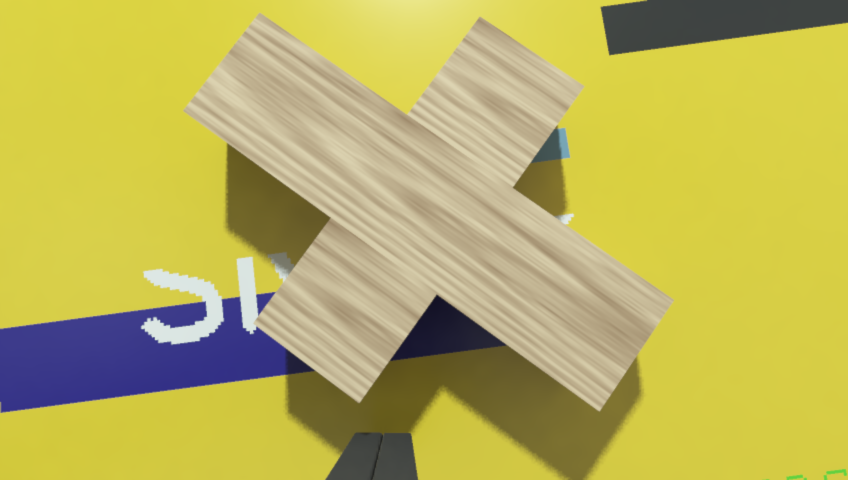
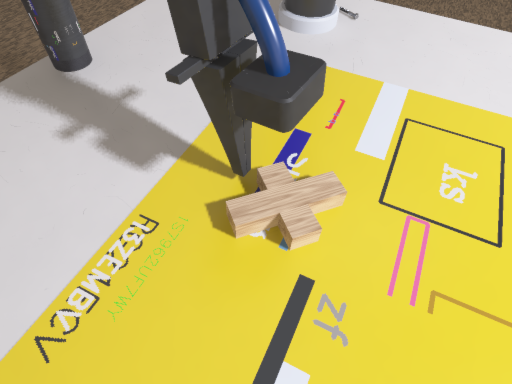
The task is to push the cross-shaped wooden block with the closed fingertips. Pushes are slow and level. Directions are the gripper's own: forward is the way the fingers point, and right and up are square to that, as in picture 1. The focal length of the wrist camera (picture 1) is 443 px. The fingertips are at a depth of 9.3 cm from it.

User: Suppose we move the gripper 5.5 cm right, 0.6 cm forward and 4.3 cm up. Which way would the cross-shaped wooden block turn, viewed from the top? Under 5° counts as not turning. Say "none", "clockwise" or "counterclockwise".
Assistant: counterclockwise
